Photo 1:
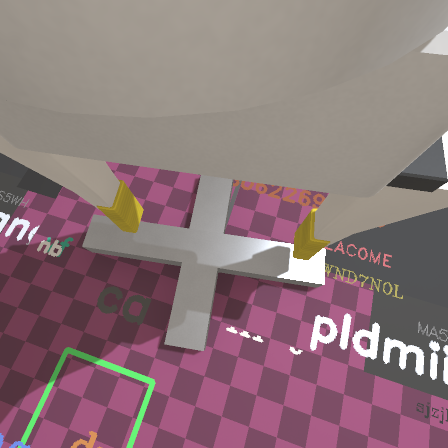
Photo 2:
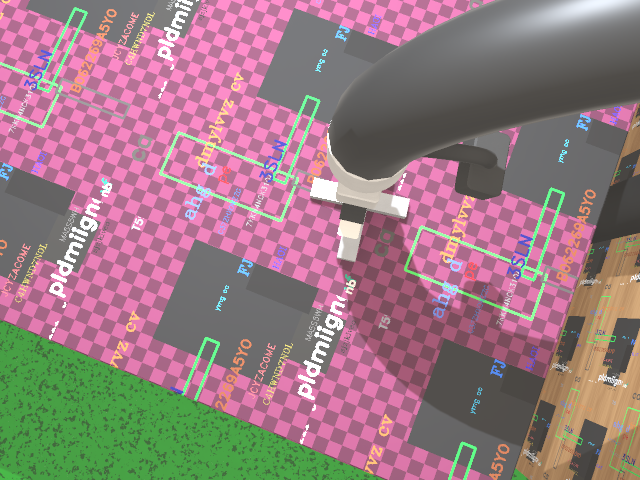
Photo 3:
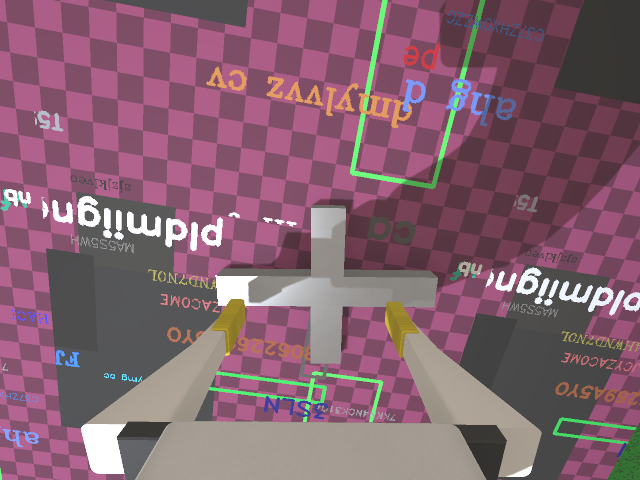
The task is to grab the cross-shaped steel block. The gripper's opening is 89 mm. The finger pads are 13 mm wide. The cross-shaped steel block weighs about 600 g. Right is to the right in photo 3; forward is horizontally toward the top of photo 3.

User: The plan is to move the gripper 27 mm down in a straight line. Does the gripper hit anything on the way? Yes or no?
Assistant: Yes
